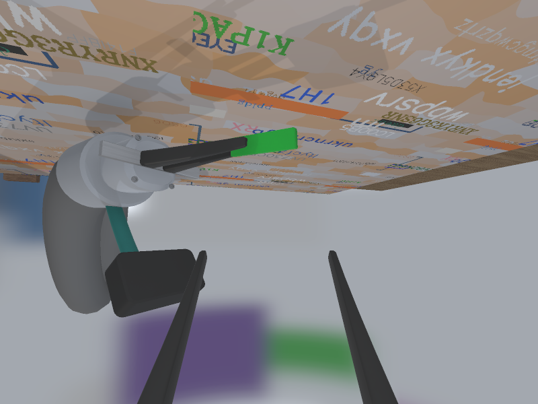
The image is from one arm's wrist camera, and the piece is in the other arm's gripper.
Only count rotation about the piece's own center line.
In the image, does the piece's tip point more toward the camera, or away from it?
Toward

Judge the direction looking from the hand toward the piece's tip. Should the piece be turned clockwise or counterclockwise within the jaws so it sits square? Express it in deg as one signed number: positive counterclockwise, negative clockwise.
+12
